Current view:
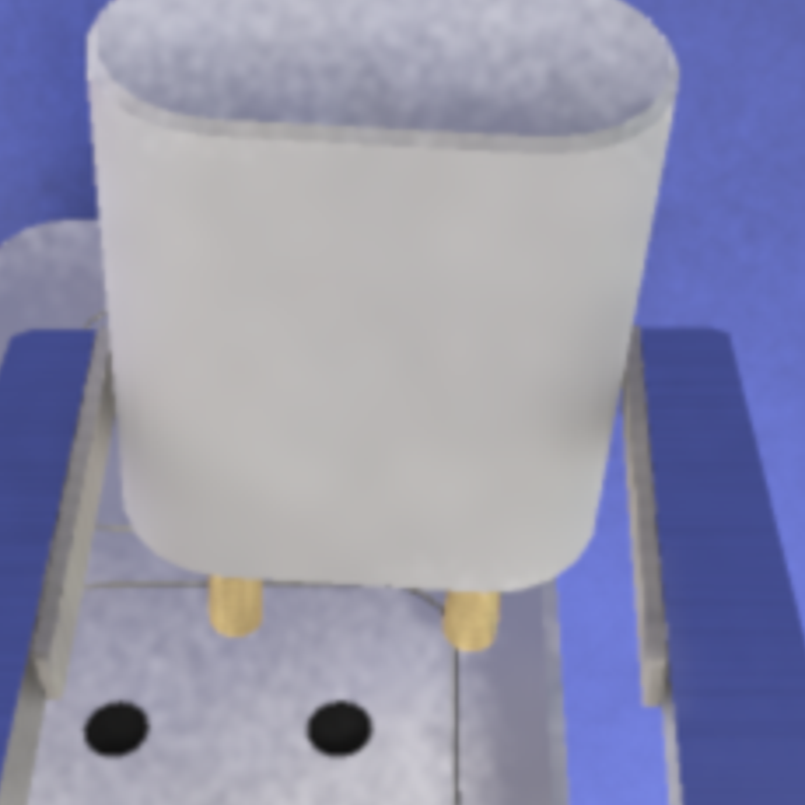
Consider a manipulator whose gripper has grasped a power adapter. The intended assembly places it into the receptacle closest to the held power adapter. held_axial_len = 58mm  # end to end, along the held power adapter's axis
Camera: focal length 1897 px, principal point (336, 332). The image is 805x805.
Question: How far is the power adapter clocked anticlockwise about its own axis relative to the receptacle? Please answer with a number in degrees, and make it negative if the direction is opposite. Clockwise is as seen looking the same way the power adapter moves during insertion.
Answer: -1.0
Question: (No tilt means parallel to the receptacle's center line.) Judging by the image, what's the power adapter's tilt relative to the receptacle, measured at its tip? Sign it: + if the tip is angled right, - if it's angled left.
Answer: -4.8°
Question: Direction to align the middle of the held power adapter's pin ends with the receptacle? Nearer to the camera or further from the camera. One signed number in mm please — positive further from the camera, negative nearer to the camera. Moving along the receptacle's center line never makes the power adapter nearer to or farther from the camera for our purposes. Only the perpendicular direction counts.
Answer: -1.1
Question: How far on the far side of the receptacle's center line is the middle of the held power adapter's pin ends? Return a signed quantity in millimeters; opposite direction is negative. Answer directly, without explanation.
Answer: 1.1
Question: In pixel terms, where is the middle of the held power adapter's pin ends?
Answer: (352, 626)
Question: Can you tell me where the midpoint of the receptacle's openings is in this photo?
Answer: (227, 729)
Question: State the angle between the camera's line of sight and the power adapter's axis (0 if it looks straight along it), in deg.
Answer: 36.4°
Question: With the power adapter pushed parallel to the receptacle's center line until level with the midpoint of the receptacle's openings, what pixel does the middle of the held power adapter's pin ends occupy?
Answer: (358, 699)
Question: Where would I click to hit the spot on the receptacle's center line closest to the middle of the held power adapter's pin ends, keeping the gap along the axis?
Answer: (214, 656)
